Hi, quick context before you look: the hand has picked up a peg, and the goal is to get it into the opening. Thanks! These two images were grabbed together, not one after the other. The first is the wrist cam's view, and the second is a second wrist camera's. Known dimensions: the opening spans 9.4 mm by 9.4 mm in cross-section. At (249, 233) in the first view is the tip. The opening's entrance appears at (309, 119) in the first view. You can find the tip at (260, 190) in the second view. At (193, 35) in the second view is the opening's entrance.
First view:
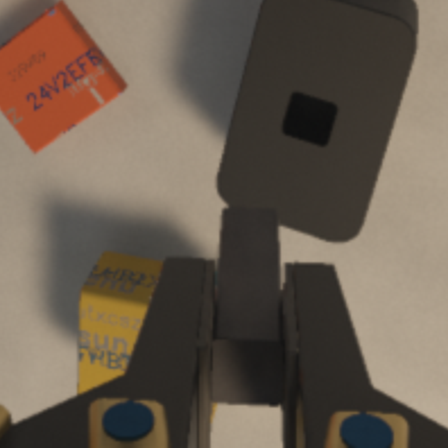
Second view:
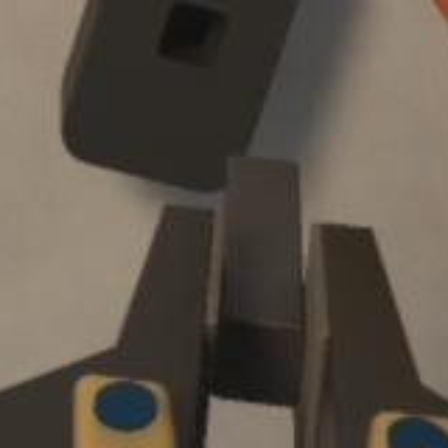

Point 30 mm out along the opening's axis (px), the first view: (286, 195)
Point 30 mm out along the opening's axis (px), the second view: (218, 115)
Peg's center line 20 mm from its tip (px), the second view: (259, 290)
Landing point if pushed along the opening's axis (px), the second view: (211, 49)
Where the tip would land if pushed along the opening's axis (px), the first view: (293, 107)
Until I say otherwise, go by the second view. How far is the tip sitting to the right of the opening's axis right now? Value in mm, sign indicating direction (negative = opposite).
2.1
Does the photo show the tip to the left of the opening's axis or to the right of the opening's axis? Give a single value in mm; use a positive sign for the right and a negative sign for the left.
2.1
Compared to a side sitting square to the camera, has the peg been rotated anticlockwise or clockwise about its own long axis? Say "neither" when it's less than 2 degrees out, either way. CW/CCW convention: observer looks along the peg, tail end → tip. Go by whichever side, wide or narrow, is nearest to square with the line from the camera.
Clockwise
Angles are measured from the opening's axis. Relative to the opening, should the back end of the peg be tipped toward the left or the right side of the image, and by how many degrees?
Toward the right side, 10 degrees
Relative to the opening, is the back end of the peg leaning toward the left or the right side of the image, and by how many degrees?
Toward the left side, 10 degrees
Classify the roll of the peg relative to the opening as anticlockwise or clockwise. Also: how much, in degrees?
Anticlockwise, 13 degrees
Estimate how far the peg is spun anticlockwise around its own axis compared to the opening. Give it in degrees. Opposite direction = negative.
13
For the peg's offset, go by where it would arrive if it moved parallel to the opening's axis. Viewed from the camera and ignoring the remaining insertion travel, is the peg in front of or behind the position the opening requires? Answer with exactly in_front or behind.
behind
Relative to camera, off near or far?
Far
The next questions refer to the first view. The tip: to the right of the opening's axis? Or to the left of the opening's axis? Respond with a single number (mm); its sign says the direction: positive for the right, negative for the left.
-3.6
